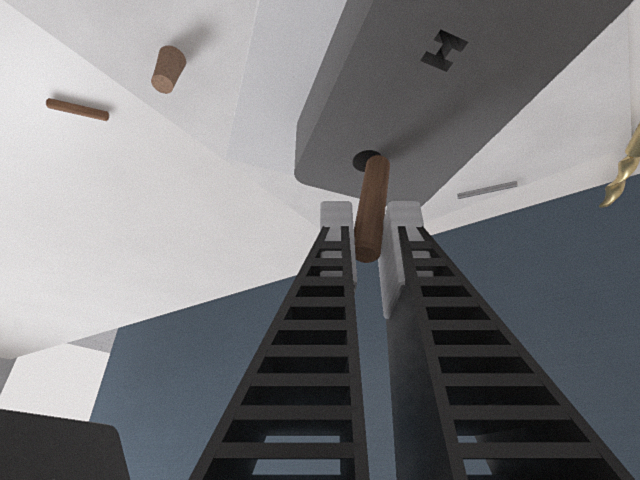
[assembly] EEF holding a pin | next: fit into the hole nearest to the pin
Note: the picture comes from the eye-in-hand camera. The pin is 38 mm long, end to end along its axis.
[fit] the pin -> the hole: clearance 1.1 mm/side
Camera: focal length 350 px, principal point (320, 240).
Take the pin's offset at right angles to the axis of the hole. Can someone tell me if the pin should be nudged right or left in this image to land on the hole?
It should be nudged left.
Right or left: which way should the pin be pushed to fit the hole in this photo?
It should be pushed to the left.
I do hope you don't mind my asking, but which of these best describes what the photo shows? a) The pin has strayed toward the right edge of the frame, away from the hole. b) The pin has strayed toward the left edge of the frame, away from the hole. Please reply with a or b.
a
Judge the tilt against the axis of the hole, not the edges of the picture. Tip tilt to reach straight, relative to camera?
14.6° toward the camera.
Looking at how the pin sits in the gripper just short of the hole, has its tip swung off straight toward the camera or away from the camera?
Its tip has swung 14.6° away from the camera.
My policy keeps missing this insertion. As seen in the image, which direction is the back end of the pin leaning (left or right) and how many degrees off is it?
Left, 8.6 degrees
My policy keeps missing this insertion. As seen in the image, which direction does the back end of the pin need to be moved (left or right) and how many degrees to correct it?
Right, 8.6 degrees
